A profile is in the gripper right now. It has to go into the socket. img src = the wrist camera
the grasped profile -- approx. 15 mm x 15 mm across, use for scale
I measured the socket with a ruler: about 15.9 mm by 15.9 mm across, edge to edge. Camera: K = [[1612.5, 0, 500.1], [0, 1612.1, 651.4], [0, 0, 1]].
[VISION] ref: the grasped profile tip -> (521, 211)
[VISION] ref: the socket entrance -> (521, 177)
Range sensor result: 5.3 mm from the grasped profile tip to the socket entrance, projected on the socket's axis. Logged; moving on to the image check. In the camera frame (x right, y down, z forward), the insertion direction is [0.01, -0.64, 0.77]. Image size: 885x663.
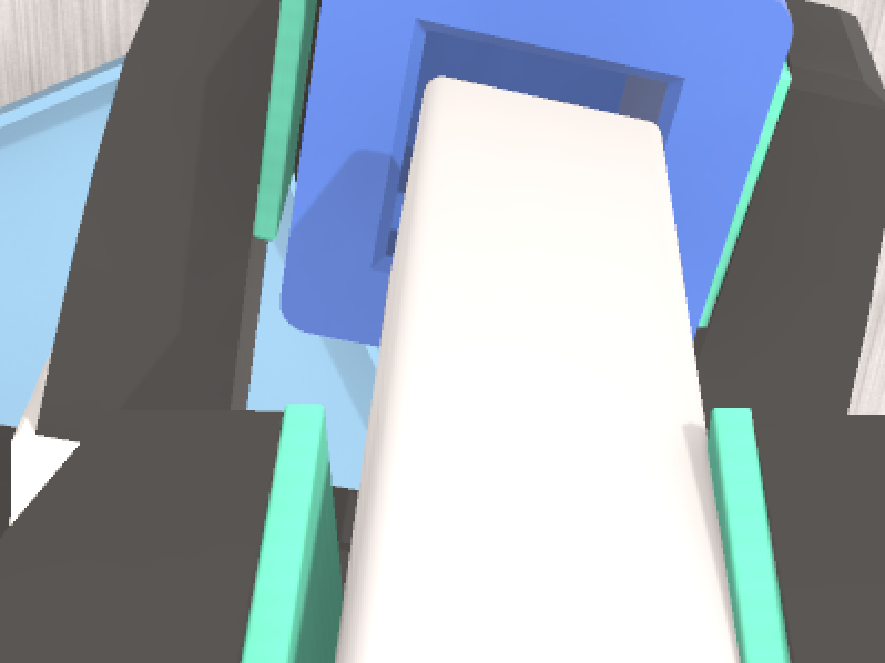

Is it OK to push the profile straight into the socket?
Yes. It's lined up and straight, so guide it straight in.
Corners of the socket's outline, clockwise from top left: (426, 34), (668, 88), (606, 305), (384, 260)
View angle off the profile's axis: 25°
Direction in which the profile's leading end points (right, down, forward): [0.02, -0.65, 0.76]
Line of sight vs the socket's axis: 24°
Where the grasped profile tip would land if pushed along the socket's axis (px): (521, 177)
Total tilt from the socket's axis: 0°
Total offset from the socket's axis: 0 mm
